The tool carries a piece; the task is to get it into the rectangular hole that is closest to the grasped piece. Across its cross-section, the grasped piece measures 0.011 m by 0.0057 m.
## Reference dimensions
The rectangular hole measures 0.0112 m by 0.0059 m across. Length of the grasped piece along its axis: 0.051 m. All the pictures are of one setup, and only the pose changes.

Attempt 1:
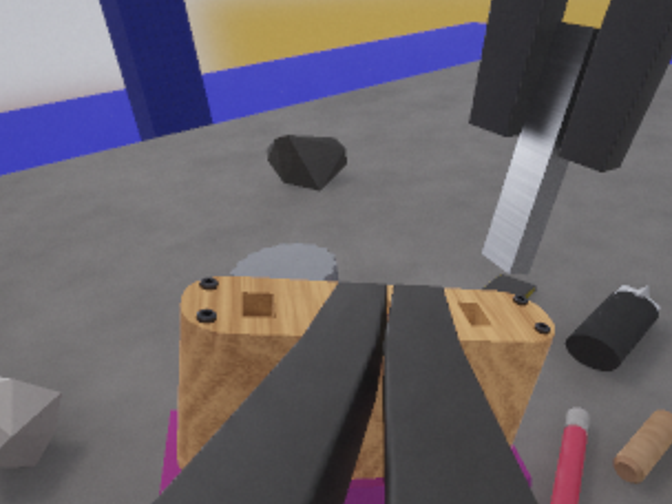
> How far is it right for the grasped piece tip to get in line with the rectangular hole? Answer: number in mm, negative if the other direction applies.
-3
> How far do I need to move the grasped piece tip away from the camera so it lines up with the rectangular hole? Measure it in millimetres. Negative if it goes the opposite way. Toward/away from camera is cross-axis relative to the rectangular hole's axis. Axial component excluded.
7
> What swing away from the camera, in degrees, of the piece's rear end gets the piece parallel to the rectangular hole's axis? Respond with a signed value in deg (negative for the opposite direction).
-5
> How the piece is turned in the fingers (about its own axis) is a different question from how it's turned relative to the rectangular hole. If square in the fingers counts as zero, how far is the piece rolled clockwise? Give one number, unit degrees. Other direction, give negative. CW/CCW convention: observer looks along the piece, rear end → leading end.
25
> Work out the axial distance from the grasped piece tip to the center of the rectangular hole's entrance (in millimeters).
19 mm

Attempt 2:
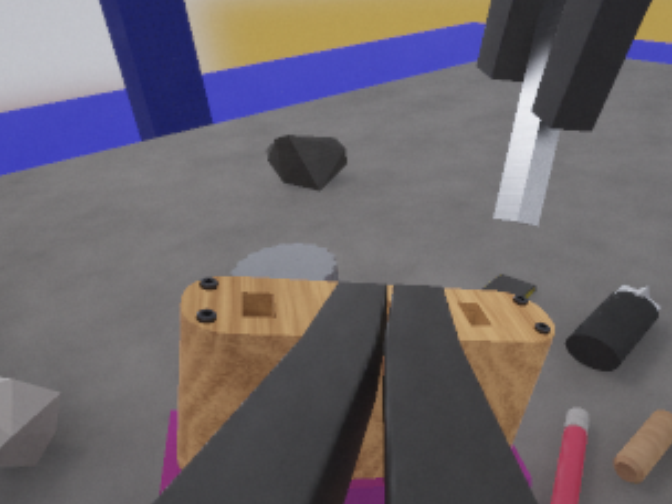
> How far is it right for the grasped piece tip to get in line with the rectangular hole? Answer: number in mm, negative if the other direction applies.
-3
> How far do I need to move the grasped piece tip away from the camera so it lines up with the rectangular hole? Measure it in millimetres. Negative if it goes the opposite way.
-1
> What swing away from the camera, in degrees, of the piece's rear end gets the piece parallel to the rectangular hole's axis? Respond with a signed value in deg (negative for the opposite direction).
-22
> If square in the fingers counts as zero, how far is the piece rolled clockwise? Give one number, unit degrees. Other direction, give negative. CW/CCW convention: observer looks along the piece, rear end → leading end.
7
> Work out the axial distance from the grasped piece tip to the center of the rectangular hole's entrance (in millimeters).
26 mm
